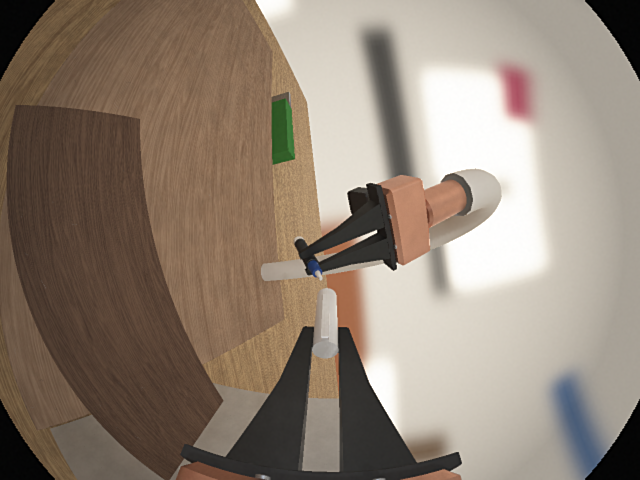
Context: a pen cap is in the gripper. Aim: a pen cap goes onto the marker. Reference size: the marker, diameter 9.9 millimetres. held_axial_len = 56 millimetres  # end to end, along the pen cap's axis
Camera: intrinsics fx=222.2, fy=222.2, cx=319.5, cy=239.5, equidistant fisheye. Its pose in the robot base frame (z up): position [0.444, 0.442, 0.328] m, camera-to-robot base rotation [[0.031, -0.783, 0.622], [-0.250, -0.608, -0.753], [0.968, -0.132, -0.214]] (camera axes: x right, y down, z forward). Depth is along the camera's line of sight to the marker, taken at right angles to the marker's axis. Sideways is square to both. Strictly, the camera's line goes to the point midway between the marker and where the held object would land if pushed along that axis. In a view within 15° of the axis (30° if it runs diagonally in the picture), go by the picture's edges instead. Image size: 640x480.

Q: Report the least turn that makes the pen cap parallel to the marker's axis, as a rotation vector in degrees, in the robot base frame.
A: [10, 15, 5]
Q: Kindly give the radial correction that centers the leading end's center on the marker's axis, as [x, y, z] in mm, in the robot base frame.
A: [2.5, 3.0, 2.0]
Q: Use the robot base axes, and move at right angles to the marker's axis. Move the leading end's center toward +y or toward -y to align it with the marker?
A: +y
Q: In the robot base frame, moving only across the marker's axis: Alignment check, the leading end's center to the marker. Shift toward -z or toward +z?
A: +z
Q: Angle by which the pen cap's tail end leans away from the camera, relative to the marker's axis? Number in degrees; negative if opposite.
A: -10
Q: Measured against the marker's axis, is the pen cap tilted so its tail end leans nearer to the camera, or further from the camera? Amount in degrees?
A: 10° nearer
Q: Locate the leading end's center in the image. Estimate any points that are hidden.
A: [326, 296]
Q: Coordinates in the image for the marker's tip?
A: [320, 278]
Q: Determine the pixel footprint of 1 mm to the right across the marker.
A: 1.2
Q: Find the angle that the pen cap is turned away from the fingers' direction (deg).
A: 0
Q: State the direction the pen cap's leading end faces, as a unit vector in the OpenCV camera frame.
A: [0.04, -0.33, 0.94]
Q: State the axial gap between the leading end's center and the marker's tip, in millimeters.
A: 19
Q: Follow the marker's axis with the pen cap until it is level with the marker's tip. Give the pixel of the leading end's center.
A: [319, 283]
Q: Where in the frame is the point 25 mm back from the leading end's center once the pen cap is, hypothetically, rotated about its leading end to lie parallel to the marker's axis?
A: [338, 316]
